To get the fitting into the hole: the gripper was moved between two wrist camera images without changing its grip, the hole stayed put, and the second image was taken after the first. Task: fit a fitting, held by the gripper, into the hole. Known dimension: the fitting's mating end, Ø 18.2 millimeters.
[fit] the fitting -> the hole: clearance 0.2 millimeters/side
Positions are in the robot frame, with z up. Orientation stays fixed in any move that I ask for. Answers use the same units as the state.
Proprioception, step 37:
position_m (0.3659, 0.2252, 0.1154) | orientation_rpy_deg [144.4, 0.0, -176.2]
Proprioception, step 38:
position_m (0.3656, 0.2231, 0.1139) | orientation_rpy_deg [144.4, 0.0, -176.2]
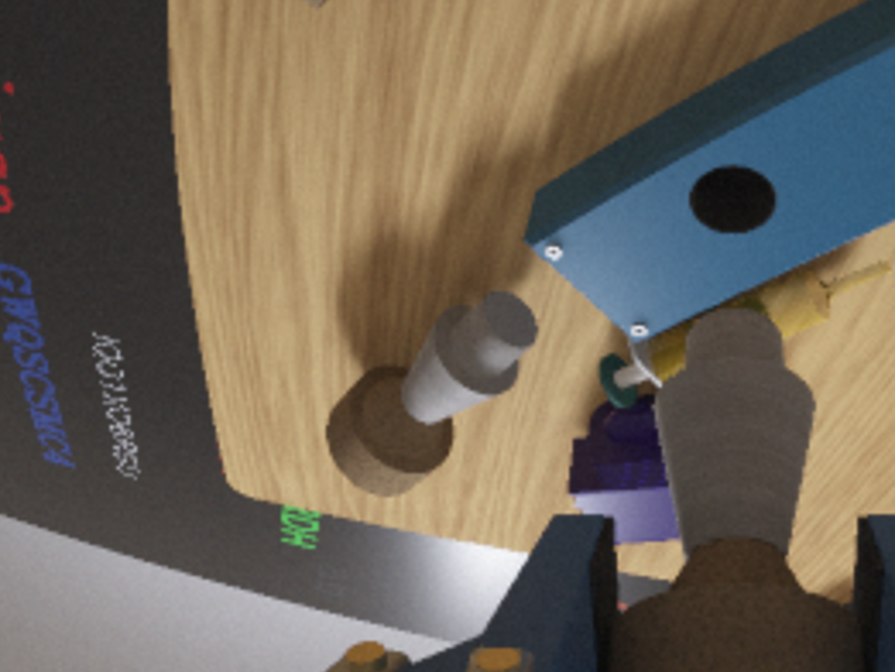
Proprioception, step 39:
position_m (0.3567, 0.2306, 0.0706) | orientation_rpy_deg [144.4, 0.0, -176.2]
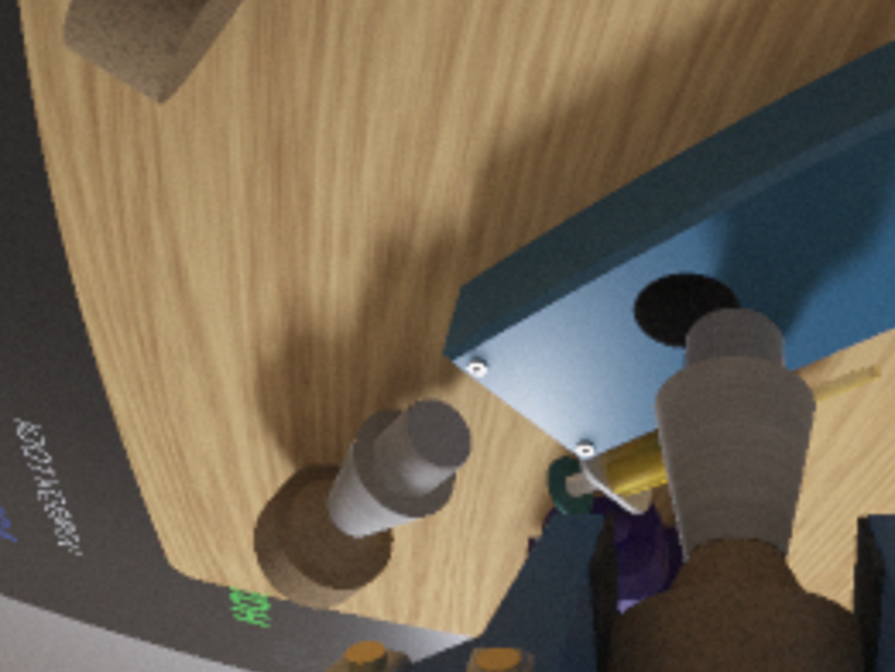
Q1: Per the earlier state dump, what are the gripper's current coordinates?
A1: (0.3567, 0.2306, 0.0706)
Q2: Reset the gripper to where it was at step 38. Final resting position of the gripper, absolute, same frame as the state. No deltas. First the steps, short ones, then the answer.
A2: Now at (0.3567, 0.2306, 0.0706)
Move by (0.0089, -0.0075, 0.0433)
x: 0.3567 + 0.0089 = 0.3656
y: 0.2306 - 0.0075 = 0.2231
z: 0.0706 + 0.0433 = 0.1139
Answer: (0.3656, 0.2231, 0.1139)
